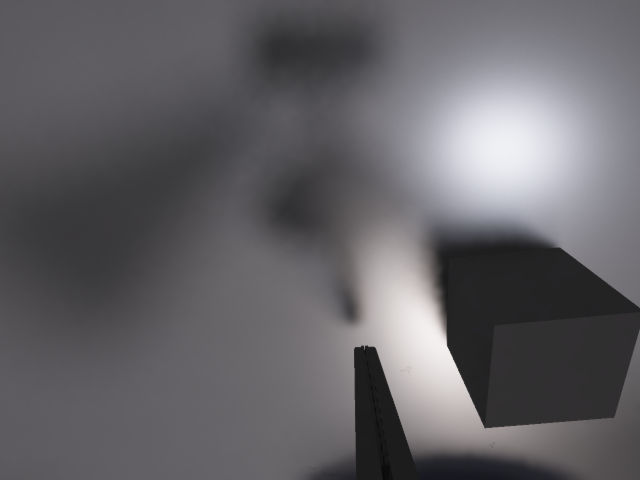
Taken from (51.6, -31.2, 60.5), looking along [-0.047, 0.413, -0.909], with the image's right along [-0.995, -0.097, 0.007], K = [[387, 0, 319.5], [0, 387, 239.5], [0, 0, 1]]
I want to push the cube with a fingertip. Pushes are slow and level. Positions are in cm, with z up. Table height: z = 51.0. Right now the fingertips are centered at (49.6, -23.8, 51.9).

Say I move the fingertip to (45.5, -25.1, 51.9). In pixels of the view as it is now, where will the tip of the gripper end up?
(518, 328)

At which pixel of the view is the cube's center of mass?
(524, 331)

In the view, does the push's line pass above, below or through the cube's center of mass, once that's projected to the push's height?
Below it

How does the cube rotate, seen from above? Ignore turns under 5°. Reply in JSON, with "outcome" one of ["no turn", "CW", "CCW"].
{"outcome": "CCW"}
